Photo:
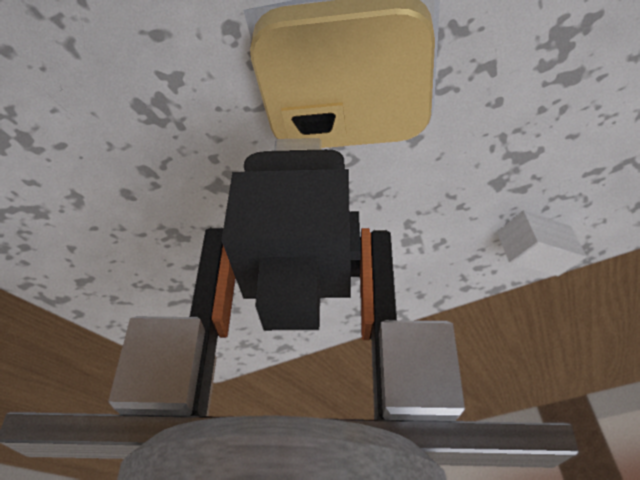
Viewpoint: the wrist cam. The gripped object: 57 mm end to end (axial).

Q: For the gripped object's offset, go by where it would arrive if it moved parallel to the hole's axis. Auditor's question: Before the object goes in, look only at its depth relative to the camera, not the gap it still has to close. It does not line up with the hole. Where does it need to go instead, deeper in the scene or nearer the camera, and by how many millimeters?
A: Deeper in the scene, 12 mm

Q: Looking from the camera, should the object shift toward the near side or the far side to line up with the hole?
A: Far side

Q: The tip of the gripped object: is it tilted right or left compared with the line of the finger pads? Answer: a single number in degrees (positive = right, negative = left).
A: 0

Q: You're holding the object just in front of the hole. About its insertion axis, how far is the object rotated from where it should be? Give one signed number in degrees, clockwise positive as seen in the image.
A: +4°

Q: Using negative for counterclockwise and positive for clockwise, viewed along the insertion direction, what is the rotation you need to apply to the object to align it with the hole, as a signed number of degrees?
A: -4°
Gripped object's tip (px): (299, 147)
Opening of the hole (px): (314, 124)
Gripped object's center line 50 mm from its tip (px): (290, 291)
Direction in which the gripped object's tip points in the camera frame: [0.02, -0.82, 0.58]
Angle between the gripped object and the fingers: 0 degrees
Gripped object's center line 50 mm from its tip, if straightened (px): (290, 291)
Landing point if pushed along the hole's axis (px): (302, 95)
